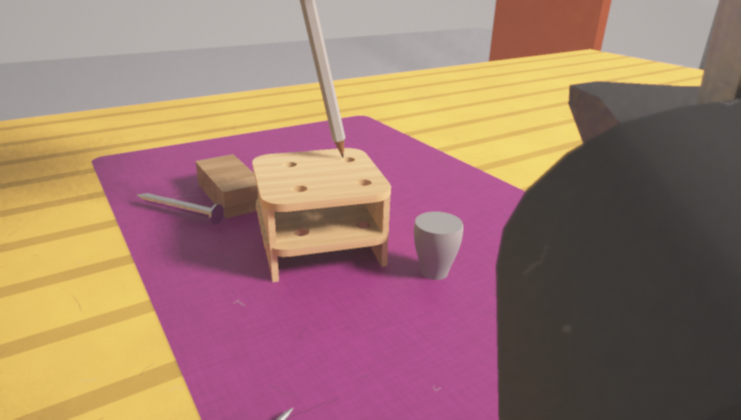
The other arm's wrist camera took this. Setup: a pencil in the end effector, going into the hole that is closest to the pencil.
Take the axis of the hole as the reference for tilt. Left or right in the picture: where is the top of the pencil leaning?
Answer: Left
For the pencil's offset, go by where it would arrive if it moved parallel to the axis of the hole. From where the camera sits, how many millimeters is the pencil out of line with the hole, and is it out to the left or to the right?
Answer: 2.7 mm, to the left
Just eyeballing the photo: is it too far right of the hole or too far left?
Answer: It's too far left.
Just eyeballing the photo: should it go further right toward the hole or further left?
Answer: It should go further right.
